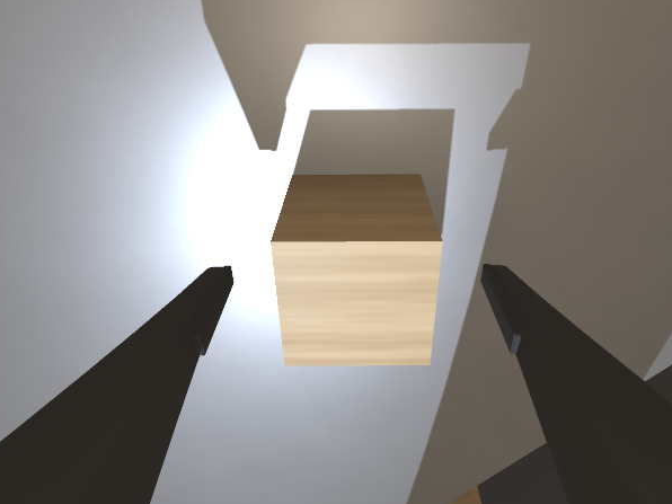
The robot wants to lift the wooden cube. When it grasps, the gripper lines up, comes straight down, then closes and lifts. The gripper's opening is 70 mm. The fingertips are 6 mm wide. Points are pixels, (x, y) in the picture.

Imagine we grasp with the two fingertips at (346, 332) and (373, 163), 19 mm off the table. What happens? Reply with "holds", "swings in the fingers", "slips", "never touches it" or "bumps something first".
holds
